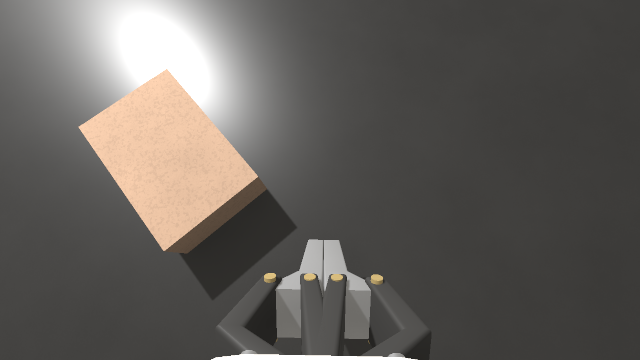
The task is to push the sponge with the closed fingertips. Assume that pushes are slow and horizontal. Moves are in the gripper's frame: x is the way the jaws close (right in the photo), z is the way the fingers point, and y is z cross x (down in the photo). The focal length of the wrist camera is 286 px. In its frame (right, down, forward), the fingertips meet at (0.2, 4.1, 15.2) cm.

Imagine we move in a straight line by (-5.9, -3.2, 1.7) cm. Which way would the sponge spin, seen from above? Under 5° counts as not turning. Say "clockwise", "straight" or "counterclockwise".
straight
